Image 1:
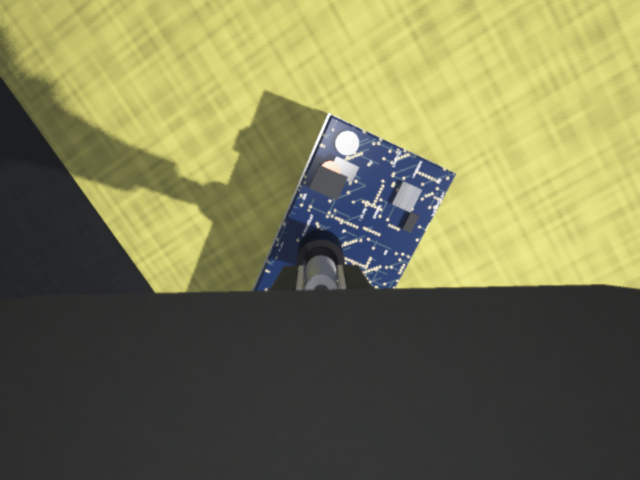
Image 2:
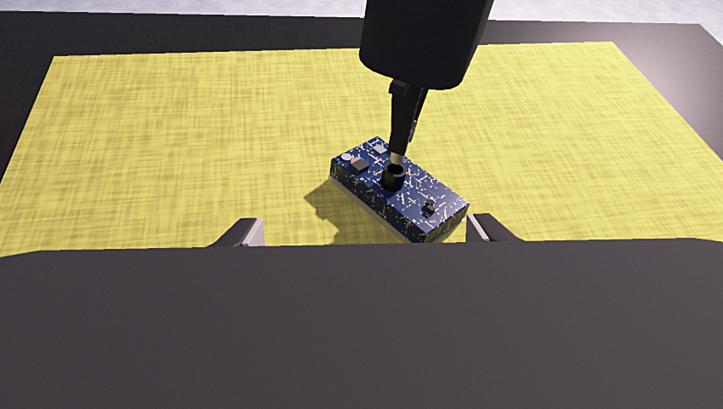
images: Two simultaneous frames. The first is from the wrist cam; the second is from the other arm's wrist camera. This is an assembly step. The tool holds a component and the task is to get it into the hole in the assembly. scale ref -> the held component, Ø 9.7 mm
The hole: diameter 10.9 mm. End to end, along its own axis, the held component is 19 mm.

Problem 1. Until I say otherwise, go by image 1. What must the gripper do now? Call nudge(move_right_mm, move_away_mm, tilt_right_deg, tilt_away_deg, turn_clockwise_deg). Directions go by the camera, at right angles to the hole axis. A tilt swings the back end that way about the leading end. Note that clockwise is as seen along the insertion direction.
nudge(0.0, 0.4, 0, 0, 0)

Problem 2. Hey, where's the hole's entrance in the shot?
[320, 263]

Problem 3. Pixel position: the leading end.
[320, 269]

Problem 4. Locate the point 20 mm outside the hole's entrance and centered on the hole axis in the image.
[321, 284]

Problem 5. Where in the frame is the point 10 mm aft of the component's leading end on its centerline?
[320, 280]

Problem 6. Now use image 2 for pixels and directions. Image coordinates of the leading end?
[396, 159]

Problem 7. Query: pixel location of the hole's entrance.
[395, 168]

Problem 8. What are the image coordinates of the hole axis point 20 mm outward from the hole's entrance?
[400, 146]

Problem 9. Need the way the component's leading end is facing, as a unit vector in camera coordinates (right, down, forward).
[-0.14, 0.71, 0.69]

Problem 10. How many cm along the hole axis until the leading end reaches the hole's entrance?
0.8 cm

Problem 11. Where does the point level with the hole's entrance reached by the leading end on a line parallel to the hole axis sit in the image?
[394, 168]

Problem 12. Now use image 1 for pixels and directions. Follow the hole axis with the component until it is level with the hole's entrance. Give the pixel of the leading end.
[320, 261]
